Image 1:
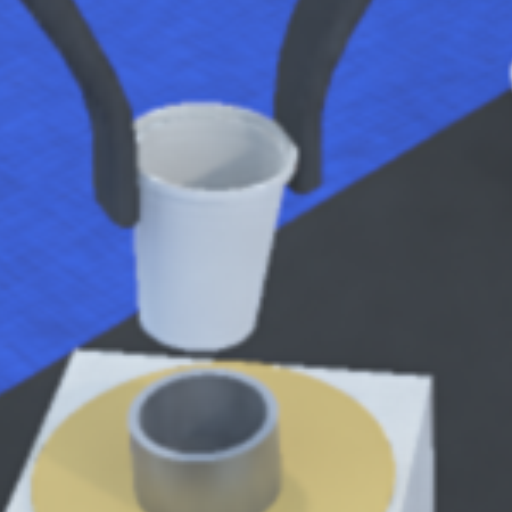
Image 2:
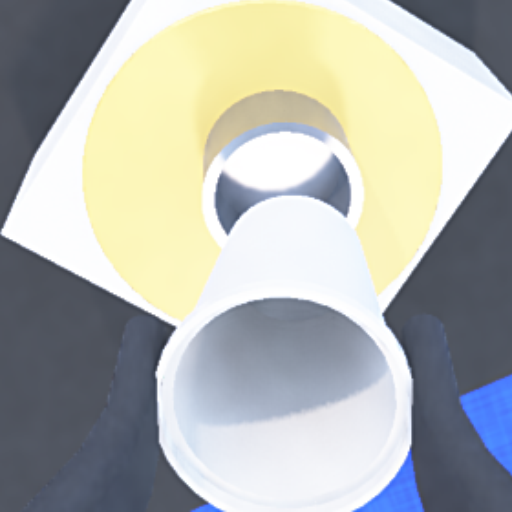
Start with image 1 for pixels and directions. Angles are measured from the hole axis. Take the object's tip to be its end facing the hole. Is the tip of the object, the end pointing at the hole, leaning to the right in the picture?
No

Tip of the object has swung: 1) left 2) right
1
